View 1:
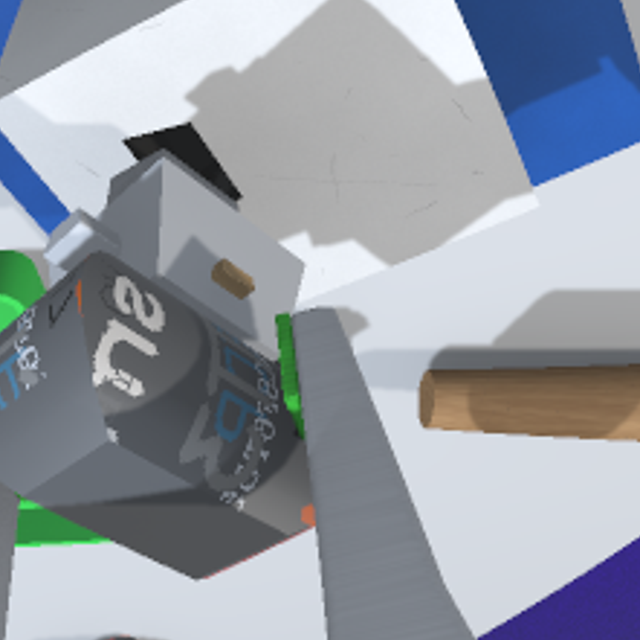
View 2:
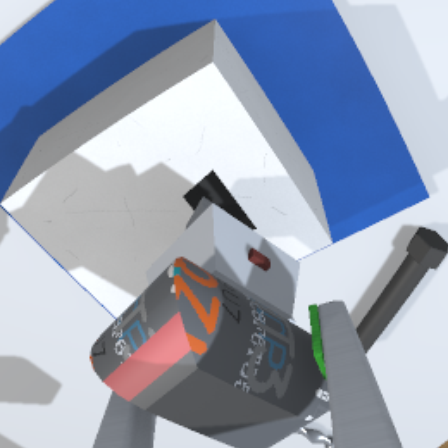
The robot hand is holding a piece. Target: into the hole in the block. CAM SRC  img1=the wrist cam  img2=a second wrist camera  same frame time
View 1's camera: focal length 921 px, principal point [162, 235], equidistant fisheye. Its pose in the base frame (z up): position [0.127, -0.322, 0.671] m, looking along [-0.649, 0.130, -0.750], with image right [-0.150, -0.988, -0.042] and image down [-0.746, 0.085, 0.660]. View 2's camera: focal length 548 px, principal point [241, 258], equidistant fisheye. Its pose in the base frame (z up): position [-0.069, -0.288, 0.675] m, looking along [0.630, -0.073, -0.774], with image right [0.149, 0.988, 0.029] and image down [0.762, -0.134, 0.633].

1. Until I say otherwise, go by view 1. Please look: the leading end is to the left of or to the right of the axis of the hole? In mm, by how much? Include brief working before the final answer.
Leading end at [180, 192], hole at [187, 174]
Gap along the axis ≈ 7.4 mm
Pushed straight in, it lands at [181, 167]
Its miss has a component of 5.7 px to the left
Scale that way ≈ 5.41 px/mm
Offset = 5.7 / 5.41 = 1.1 mm
Final answer: 1.1 mm left

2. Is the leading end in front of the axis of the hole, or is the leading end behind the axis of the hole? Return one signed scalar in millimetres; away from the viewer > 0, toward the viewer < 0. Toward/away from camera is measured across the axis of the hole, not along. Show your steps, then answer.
View 1: leading end at [180, 192], hole at [187, 174]
View 2: leading end at [221, 227], hole at [218, 209]
Let g be the gap along the axis, d the offset away from view 1's camera, and s the offset to the right in view 1
s ≈ -1.1 mm
In view 1 it looks 3.3 mm out along the axis: 0.61 g + 0.79 d = 3.3
In view 2 it looks 5.4 mm out along the axis: 0.56 g - 0.83 d + 0.01 s = 5.4
Solving: g = 7.4 mm, d = -1.5 mm
Final answer: -1.5

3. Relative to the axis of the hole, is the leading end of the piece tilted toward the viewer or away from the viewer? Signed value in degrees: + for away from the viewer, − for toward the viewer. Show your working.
Leading end at [180, 192]
50 mm back along its center line: [164, 417]
If it were straight, that would be at [171, 419]
The difference has a component of 1.2 px toward the viewer
At about 4.35 px/mm, that's 1.2 / 4.35 = 0.3 mm
Its back end leans asin(0.3 / 50) = 0° that way
Final answer: 0

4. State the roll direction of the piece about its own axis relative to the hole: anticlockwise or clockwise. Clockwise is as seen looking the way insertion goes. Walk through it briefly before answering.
Across its leading end, its midline runs from [135, 159] to [224, 224]
Matched to the hole, that would run from [149, 150] to [210, 232]
So it's rolled about 17° anticlockwise
Final answer: anticlockwise
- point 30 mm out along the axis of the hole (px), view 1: [183, 289]
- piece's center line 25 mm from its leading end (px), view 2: [223, 284]
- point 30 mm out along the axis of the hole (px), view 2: [217, 273]
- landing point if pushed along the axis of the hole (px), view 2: [221, 213]
